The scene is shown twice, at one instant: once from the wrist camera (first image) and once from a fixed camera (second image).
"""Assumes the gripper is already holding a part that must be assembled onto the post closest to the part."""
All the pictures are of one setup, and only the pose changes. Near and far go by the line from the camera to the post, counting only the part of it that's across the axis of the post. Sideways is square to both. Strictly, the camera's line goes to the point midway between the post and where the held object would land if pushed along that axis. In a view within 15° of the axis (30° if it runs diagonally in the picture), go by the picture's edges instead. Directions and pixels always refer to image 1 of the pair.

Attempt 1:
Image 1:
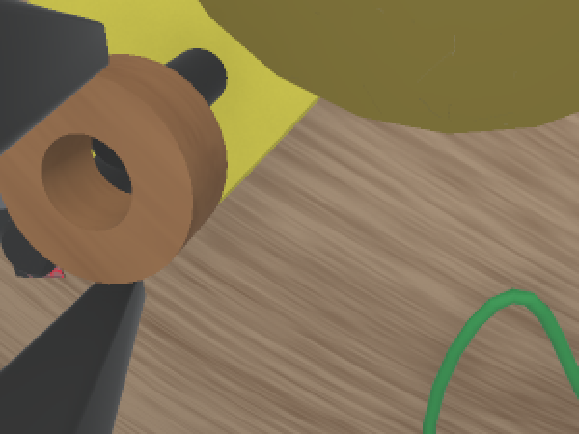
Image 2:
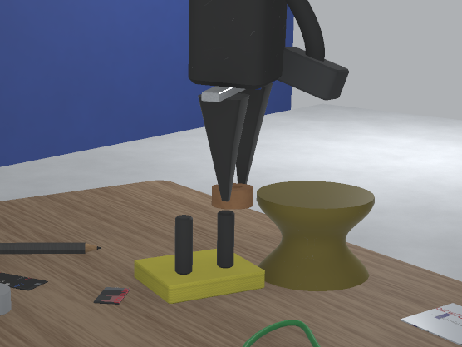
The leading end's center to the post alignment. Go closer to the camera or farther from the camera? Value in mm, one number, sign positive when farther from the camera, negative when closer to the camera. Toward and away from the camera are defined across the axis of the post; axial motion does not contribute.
4
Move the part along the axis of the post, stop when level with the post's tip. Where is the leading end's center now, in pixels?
(145, 140)

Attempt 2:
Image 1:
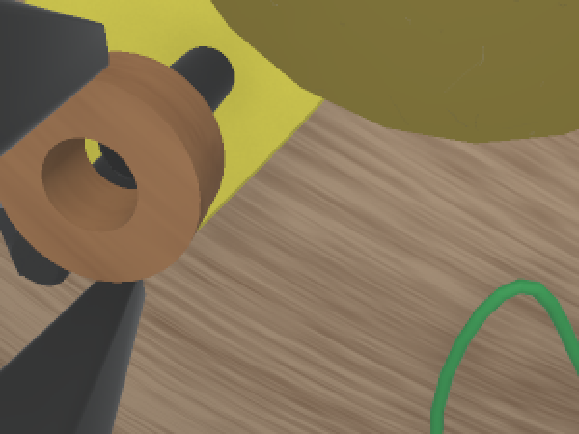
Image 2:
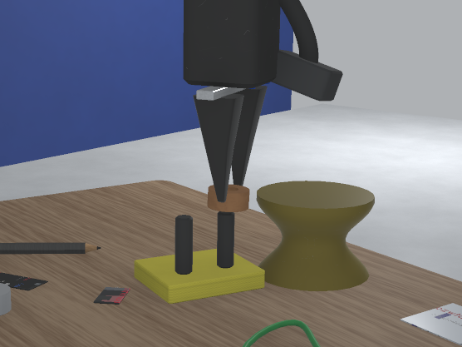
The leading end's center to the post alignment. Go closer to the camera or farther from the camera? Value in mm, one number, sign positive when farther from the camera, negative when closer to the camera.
2
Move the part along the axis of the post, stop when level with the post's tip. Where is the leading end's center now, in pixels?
(134, 140)

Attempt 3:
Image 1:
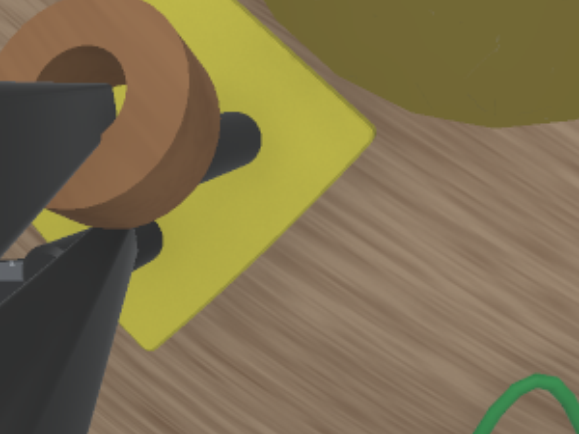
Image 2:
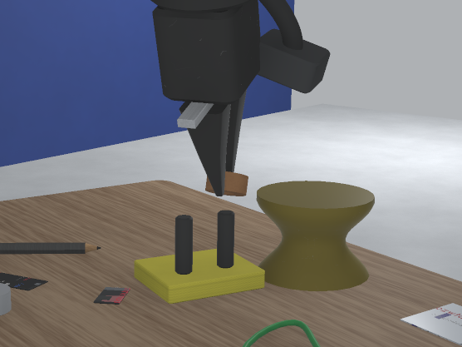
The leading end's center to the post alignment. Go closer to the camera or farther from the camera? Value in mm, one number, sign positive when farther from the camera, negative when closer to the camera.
-1
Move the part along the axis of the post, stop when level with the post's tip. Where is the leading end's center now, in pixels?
(154, 125)

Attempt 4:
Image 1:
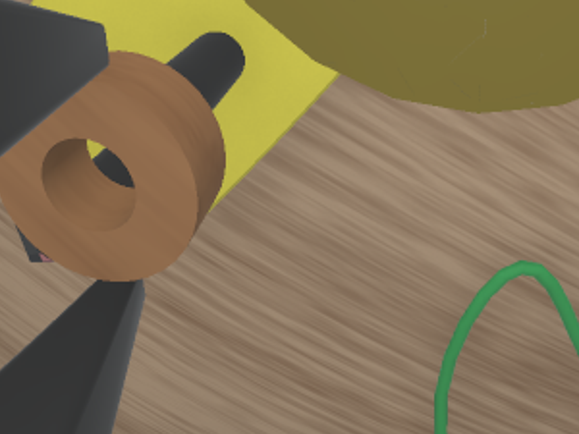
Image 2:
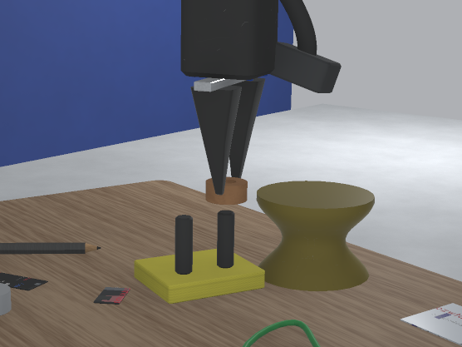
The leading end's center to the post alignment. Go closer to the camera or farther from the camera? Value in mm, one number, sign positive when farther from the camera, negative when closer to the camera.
0
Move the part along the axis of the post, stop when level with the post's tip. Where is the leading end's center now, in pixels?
(149, 126)

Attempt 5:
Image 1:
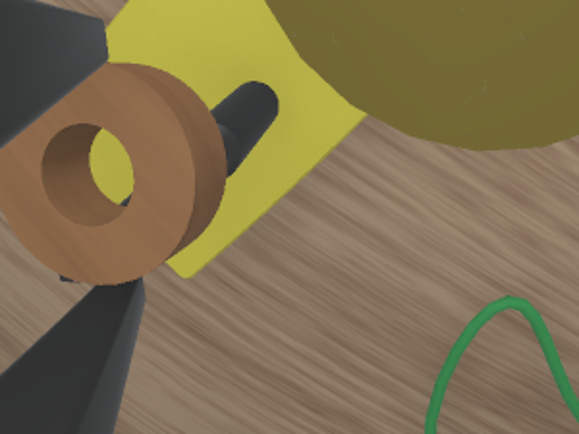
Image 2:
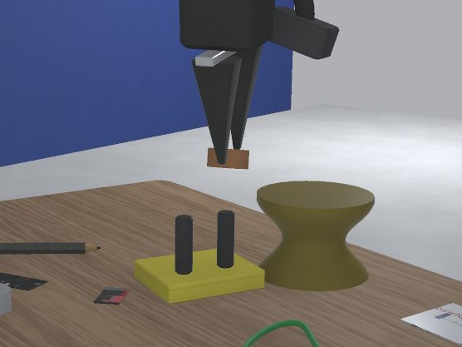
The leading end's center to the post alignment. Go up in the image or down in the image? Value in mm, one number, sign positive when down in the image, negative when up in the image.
8
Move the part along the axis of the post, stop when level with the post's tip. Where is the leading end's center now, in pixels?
(195, 113)

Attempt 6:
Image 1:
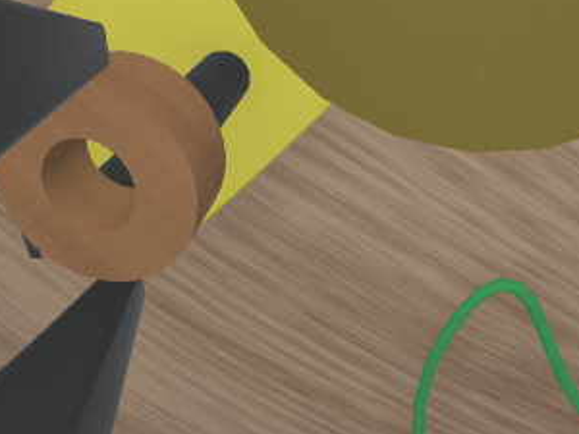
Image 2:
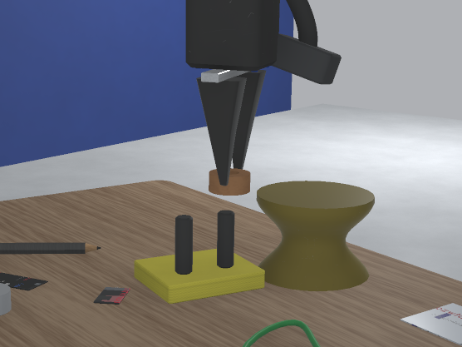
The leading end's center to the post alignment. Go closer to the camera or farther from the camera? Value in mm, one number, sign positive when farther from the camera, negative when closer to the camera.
4
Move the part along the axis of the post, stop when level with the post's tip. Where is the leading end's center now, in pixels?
(161, 114)
